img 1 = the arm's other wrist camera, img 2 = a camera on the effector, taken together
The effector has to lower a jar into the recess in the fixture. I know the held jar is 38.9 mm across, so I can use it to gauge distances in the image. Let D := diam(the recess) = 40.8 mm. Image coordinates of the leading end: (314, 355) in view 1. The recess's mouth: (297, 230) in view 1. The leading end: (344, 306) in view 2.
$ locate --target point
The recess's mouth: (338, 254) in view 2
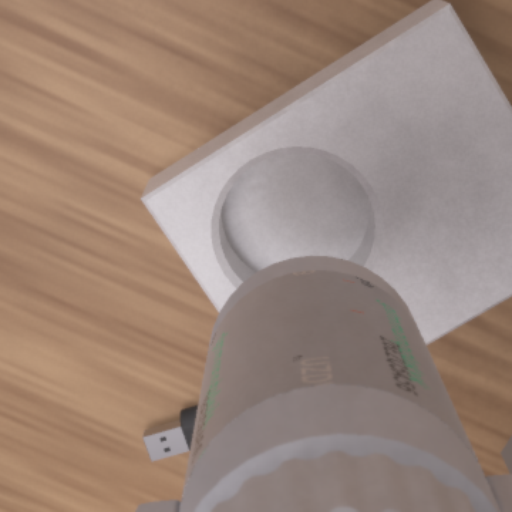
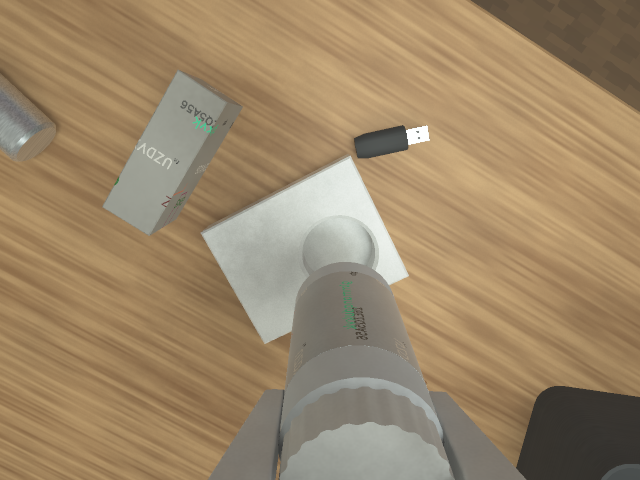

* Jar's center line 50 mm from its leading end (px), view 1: (329, 480)
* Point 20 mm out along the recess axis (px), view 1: (299, 254)
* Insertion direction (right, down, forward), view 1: [0.03, -0.23, 0.97]
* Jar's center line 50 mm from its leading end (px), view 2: (352, 379)
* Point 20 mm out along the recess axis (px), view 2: (340, 264)
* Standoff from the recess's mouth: 79.8 mm
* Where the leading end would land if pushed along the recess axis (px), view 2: (337, 254)
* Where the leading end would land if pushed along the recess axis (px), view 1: (298, 230)
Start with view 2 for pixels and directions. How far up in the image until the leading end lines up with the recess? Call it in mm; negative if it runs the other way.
0.0
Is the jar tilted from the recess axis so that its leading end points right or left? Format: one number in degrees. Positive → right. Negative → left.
0
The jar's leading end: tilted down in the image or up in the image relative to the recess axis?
Up
